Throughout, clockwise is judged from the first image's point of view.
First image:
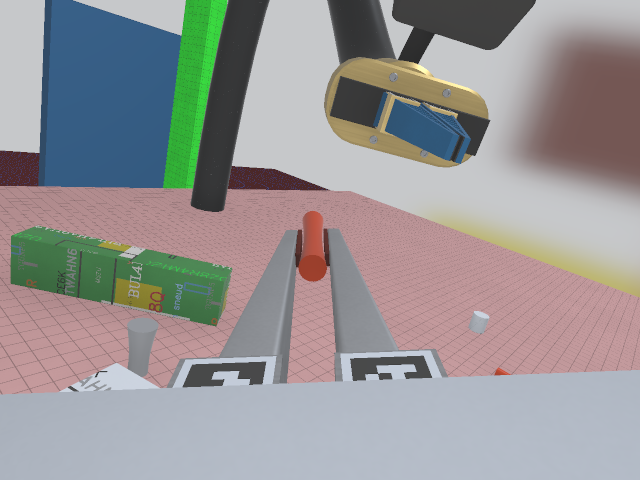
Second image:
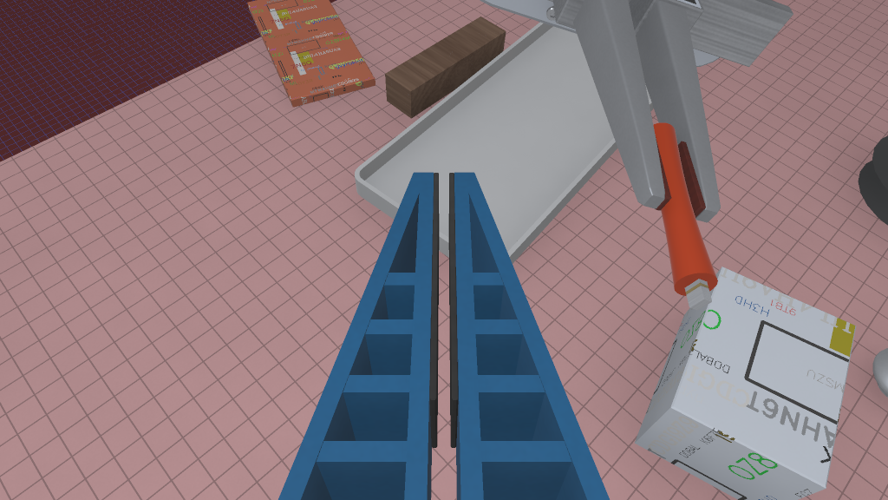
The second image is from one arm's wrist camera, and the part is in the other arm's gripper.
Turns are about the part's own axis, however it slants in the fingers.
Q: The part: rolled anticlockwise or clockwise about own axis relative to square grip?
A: anticlockwise
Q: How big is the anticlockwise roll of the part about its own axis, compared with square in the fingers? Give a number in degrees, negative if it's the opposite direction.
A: 9
